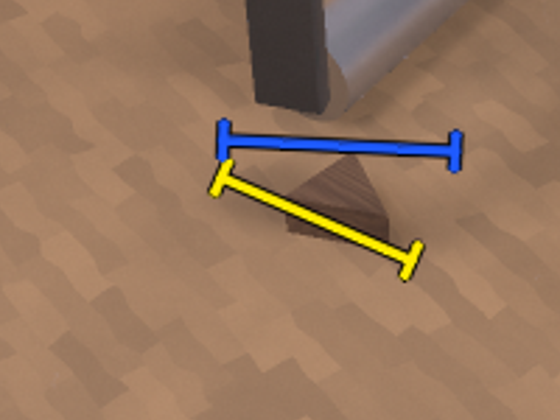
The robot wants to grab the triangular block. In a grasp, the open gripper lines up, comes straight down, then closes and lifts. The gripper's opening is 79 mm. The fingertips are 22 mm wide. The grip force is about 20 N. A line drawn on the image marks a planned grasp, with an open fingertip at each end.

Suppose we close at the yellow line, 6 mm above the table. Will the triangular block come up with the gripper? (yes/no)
yes
